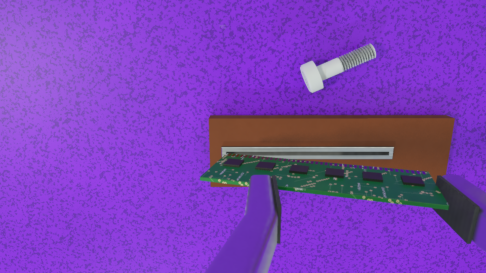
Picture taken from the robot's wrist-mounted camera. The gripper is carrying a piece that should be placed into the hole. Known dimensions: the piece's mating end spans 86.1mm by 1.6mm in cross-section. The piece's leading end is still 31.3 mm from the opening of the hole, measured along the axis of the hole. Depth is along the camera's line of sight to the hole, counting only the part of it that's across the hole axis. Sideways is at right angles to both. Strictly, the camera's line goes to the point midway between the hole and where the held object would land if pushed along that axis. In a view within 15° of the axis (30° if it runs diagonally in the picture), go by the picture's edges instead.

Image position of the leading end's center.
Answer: [319, 163]

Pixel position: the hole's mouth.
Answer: [307, 153]

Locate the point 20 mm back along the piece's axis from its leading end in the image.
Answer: [315, 179]

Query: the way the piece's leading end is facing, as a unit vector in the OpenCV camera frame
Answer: [0.29, -0.24, 0.93]

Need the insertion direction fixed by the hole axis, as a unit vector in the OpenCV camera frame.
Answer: [0.01, -0.26, 0.97]

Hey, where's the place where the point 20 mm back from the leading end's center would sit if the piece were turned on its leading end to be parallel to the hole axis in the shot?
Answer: [330, 181]

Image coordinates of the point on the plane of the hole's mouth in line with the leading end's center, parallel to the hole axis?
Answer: [307, 143]

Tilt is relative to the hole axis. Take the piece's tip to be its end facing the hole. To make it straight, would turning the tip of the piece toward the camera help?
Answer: Yes

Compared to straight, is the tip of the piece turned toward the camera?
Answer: No

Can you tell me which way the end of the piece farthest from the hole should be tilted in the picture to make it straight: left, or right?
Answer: Right

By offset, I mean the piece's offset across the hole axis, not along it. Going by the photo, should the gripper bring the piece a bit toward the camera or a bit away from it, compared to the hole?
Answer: A bit away from the camera, 5 mm.

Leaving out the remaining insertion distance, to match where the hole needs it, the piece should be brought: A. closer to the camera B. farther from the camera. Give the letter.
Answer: B
